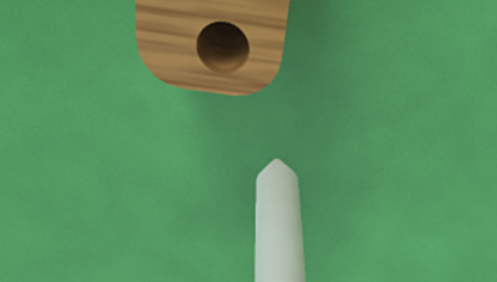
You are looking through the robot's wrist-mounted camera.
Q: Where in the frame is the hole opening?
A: [223, 48]

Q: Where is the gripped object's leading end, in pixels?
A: [276, 163]

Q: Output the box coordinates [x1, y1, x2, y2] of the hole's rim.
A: [196, 21, 249, 73]

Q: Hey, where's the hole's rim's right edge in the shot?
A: [249, 51]

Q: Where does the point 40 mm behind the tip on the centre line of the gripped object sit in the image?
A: [279, 263]

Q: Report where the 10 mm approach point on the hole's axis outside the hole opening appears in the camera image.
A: [219, 65]

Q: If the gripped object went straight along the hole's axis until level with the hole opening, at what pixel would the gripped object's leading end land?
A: [276, 159]

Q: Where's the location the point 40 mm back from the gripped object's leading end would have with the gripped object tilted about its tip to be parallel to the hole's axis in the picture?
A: [275, 261]

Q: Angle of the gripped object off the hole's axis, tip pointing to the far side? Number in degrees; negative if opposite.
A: -1

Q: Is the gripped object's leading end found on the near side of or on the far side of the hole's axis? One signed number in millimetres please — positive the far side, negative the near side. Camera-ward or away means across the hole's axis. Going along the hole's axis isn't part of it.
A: 27.3

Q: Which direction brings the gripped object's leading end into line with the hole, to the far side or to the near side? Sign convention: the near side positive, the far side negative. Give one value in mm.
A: 27.3

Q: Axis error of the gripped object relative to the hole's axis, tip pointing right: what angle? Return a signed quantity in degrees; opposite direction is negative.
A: -1

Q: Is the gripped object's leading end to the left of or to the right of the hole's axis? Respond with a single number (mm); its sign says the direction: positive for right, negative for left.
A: 15.2

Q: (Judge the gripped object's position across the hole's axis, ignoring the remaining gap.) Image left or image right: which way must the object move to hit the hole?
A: Image left
